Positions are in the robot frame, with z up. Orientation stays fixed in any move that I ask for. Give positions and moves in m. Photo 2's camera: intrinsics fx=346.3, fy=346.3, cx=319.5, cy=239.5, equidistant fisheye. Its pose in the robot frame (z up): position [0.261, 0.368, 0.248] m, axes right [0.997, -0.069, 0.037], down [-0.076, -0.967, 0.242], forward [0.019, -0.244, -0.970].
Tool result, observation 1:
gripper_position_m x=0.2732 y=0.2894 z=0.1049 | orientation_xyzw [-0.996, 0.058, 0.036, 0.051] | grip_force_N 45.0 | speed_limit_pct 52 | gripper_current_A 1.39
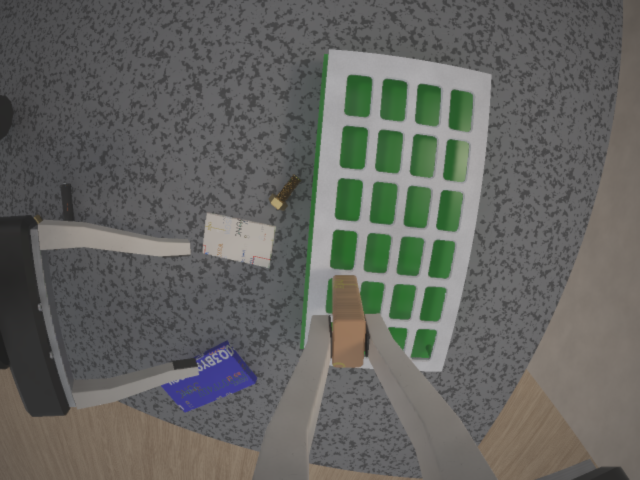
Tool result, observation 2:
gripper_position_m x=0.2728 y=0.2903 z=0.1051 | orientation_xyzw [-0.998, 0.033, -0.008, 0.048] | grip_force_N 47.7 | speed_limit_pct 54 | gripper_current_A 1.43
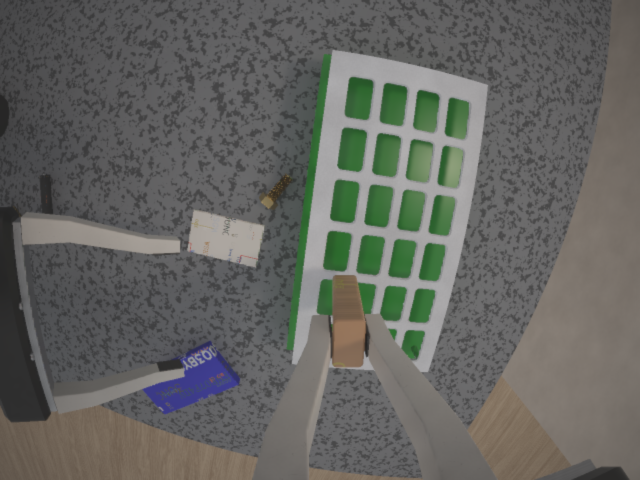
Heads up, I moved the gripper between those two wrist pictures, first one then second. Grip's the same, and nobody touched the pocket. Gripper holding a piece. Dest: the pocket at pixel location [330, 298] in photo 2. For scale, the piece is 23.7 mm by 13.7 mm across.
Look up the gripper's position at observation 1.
x=0.2732 y=0.2894 z=0.1049

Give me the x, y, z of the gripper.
x=0.2728 y=0.2903 z=0.1051

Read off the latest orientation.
[-0.998, 0.033, -0.008, 0.048]
